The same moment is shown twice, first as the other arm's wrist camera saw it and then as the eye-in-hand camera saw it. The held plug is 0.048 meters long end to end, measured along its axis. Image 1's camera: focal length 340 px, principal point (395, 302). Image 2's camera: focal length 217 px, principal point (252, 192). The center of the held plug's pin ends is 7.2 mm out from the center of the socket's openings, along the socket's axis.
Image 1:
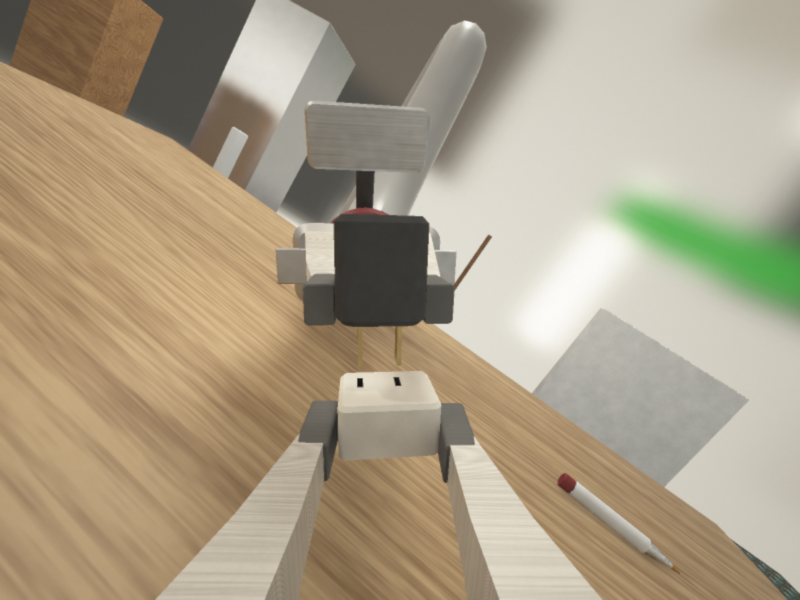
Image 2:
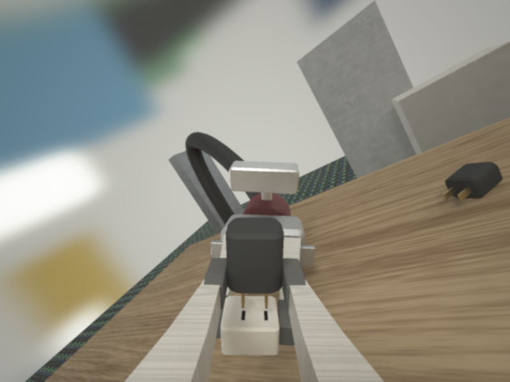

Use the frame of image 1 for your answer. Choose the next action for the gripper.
It's lined up and straight, so guide it straight in.
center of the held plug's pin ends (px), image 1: (379, 362)
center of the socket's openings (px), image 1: (378, 382)
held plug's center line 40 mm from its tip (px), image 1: (380, 242)
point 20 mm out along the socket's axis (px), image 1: (379, 325)
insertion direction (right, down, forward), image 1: [-0.02, 0.97, 0.23]
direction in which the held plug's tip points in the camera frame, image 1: [-0.02, 0.97, 0.23]
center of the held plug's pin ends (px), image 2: (254, 304)
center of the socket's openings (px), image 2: (254, 315)
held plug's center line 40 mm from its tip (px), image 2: (254, 239)
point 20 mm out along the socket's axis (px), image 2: (254, 285)
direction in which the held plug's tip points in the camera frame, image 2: [0.00, 0.97, 0.26]
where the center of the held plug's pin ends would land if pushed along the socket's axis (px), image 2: (254, 315)
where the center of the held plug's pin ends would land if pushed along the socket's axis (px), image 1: (378, 382)
